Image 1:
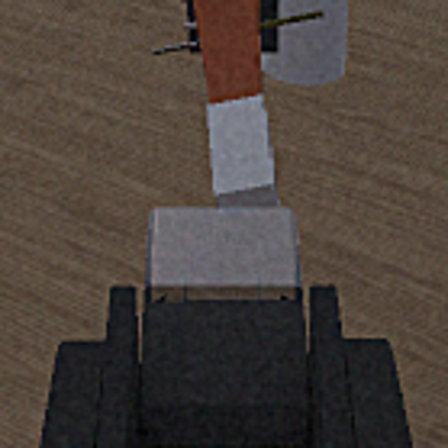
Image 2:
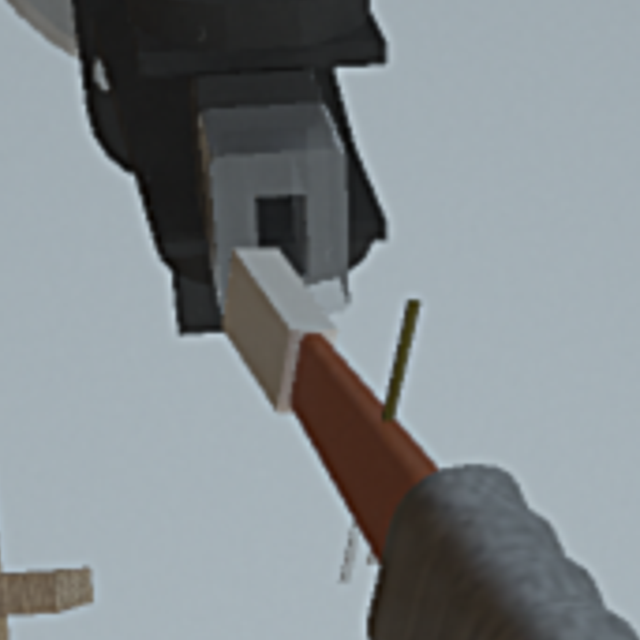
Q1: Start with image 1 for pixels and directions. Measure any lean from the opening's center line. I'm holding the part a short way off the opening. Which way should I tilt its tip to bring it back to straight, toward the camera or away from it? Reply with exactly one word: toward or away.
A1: toward
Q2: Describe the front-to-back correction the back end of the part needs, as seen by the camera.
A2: Leaning away from the camera
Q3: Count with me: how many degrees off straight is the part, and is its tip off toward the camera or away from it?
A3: 13 degrees, away from the camera.
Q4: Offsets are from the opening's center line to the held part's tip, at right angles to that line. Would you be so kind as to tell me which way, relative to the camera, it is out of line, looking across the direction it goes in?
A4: Away from the camera
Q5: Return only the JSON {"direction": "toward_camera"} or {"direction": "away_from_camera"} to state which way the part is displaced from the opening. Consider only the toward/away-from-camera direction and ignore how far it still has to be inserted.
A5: {"direction": "away_from_camera"}
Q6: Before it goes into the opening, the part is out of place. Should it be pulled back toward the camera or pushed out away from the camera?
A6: Pulled back
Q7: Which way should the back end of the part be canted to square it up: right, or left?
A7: It should be canted right.
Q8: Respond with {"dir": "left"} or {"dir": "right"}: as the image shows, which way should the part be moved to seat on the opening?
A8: {"dir": "left"}
